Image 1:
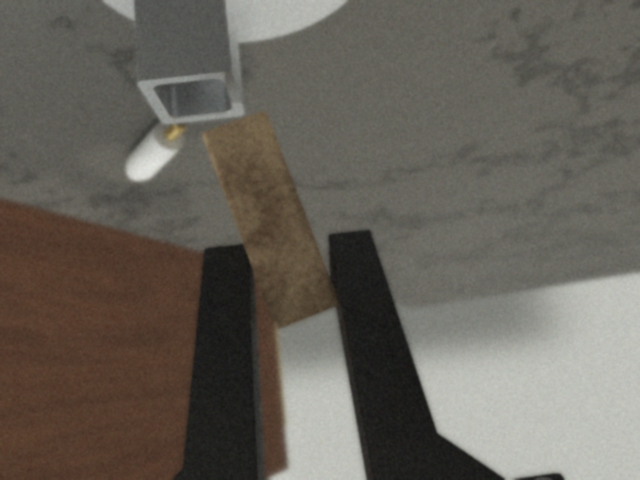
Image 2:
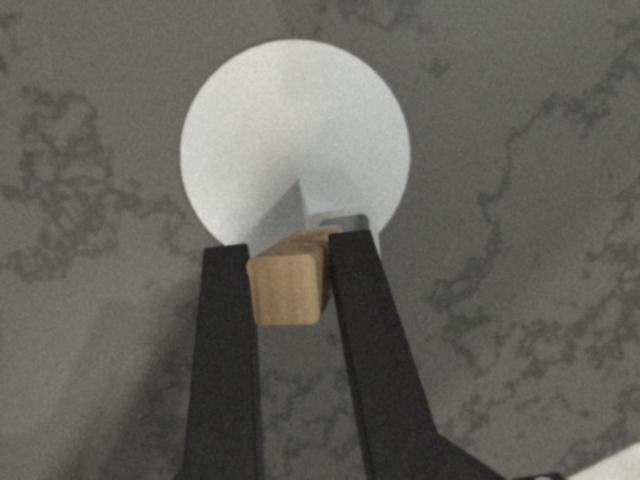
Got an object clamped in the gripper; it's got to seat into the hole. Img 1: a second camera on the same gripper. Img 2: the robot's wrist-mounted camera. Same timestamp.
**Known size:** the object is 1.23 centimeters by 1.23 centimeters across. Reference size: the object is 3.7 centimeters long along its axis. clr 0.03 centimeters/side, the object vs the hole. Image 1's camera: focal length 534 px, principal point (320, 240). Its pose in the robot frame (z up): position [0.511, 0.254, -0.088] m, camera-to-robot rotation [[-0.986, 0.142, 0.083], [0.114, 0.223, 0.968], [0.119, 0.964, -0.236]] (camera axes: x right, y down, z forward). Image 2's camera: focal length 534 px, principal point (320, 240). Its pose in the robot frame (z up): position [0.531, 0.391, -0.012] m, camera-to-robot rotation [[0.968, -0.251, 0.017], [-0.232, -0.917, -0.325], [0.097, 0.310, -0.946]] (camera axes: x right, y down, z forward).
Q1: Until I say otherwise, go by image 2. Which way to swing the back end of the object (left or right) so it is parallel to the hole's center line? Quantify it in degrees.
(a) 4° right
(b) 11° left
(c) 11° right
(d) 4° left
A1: c
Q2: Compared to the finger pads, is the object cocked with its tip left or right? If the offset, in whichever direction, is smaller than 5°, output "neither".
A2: right
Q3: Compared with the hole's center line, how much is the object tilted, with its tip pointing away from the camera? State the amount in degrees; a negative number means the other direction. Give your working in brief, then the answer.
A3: Tip at (319, 254)
30 mm back along its center line: (292, 281)
If it were straight, that would be at (335, 307)
The difference has a component of 36.0 px toward the camera
At about 4.84 px/mm, that's 36.0 / 4.84 = 7.4 mm
Its back end leans asin(7.4 / 30) = 14° that way, so its tip points away from the camera
Final answer: 14
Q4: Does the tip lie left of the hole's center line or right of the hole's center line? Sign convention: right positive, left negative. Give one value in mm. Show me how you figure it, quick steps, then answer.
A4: Tip at (319, 254), hole at (345, 241)
Gap along the axis ≈ 7.2 mm
Pushed straight in, it lands at (317, 244)
Its miss has a component of 28.1 px left
Scale that way ≈ 3.9 px/mm
Offset = 28.1 / 3.9 = 7.2 mm
Final answer: -7.2
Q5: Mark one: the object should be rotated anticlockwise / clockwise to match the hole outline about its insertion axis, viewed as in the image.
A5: anticlockwise
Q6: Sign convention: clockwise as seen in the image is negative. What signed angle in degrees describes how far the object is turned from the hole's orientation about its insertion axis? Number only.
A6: -2
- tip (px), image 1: (236, 130)
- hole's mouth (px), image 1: (194, 100)
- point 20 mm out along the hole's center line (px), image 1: (201, 198)
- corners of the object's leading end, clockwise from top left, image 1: (200, 132), (266, 109), (267, 128), (209, 148)
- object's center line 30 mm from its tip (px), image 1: (293, 278)
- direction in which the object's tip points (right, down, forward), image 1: [-0.36, -0.93, 0.03]
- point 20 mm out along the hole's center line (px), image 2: (358, 269)
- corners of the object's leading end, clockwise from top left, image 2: (293, 230), (343, 227), (346, 278), (297, 280)
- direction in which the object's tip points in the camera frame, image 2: [0.18, -0.14, 0.97]
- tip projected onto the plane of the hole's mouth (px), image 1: (233, 96)
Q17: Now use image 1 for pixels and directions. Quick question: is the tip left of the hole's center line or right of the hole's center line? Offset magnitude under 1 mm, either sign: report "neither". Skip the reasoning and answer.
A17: right
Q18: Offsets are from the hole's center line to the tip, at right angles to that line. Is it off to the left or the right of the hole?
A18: right
